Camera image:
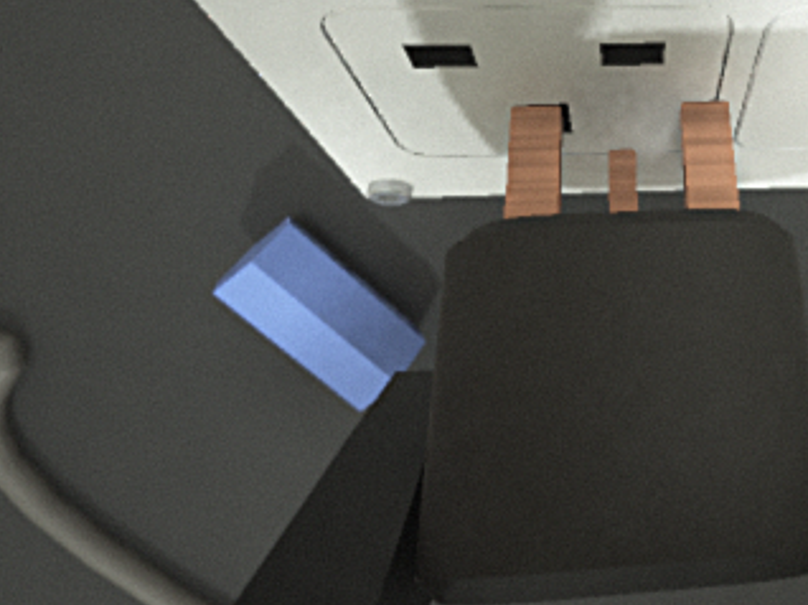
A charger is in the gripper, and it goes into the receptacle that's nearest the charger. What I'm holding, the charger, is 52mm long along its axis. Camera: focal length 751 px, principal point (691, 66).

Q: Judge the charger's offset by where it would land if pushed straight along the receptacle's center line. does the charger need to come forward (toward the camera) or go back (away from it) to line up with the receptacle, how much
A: forward, 13.0 mm
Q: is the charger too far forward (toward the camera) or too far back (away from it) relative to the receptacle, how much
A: too far back, 13.0 mm
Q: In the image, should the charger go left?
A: Yes
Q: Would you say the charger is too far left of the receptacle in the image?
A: No
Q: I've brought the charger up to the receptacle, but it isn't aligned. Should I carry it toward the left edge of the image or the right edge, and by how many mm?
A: The left edge, 10.3 mm
